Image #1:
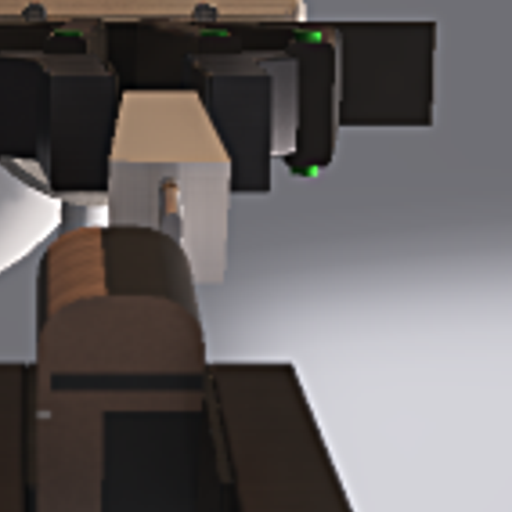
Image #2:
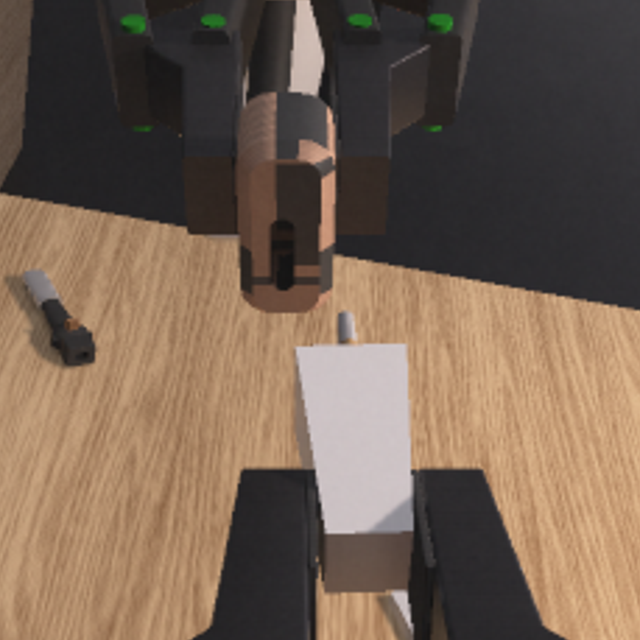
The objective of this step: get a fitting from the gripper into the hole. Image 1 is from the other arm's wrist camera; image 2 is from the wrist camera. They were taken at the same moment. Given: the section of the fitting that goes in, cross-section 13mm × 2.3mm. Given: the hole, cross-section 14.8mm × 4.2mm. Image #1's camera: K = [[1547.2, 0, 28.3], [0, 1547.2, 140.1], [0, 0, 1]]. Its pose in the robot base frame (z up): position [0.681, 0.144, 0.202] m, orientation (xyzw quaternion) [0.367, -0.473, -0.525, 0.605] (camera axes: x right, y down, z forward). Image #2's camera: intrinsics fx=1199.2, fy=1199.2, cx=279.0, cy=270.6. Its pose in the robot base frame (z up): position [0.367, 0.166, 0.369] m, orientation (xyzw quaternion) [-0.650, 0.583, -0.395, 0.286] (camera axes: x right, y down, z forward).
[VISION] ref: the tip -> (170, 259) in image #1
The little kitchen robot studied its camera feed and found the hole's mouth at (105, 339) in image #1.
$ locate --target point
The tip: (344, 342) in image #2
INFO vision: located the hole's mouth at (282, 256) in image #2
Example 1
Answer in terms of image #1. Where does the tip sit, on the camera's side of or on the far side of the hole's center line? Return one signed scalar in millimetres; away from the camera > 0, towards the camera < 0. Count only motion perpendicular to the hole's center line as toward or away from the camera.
5.2
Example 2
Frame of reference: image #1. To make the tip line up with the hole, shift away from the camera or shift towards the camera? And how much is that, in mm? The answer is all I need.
Towards, 5.2 mm
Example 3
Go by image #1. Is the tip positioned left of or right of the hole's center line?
Right
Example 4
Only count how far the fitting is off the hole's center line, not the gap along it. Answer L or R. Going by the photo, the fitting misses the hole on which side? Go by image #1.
R
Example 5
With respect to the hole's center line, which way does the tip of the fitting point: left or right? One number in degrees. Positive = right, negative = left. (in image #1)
-2
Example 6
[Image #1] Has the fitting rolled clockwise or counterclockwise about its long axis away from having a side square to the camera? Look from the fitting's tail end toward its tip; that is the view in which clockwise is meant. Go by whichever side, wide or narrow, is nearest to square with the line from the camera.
Counterclockwise
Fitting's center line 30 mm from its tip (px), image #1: (161, 154)
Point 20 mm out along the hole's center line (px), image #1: (97, 249)
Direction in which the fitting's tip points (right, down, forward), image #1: [-0.04, 0.41, -0.91]
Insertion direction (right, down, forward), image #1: [0.00, 0.41, -0.91]
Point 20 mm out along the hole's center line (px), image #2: (281, 339)
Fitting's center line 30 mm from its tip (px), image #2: (361, 506)
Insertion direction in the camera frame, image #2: [0.01, -0.64, 0.77]
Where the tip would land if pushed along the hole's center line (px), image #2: (338, 236)
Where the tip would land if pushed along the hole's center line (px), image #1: (190, 372)
